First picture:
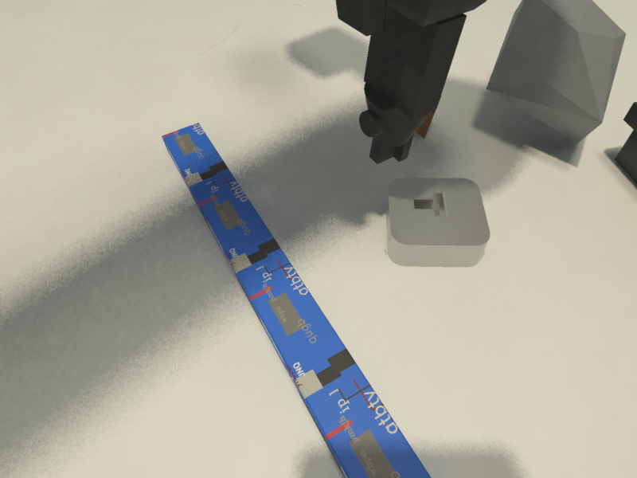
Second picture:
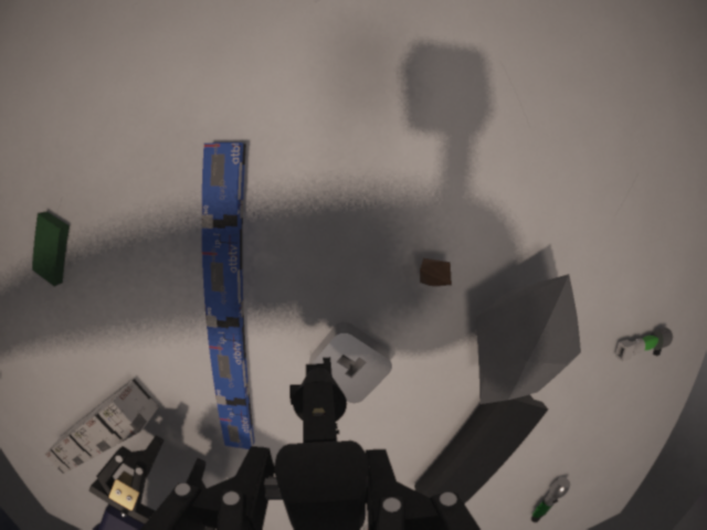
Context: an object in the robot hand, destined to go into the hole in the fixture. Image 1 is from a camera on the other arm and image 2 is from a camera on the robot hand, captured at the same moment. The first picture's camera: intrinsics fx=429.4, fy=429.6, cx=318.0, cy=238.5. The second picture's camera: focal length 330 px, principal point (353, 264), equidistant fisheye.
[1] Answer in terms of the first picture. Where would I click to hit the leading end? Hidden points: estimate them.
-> (384, 155)
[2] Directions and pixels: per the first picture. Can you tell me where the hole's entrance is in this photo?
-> (429, 203)
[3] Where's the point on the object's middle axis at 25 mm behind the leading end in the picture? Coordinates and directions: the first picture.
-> (398, 98)
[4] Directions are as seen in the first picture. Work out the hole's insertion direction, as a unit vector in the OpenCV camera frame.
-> [0.05, 0.62, 0.79]
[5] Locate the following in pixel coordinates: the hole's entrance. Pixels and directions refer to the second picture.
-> (349, 364)
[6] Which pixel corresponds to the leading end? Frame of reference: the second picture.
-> (318, 367)
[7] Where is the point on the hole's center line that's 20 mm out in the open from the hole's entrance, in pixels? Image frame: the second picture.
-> (350, 385)
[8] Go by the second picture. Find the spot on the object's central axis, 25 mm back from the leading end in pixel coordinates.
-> (319, 402)
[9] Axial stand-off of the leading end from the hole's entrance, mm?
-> 24.2 mm
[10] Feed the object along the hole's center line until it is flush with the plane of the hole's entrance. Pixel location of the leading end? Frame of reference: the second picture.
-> (321, 343)
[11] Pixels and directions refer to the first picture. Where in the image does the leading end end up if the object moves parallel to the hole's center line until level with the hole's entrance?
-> (380, 199)
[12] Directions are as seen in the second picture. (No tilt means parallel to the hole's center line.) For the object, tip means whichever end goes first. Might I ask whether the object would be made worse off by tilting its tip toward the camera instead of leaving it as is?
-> Yes
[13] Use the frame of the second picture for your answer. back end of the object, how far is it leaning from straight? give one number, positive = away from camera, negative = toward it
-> +3.7°
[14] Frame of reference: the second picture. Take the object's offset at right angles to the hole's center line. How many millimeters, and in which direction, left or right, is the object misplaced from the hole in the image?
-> 15.5 mm, left
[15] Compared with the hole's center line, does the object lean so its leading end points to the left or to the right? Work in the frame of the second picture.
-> Left
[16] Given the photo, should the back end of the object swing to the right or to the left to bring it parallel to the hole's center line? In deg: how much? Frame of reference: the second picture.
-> 4.9° left
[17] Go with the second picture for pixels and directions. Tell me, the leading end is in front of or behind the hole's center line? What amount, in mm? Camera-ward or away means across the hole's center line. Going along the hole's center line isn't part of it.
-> 12.6 mm in front
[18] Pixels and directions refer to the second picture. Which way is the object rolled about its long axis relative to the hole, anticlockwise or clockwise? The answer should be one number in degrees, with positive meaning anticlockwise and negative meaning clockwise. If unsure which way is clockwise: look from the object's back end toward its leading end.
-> 38.2
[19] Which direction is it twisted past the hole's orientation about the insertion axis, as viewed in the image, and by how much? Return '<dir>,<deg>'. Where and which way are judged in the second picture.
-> counterclockwise,38.2
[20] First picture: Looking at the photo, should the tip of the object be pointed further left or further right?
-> It should be pointed further right.
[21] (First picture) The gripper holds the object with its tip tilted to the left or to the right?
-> The tip is tilted to the left.
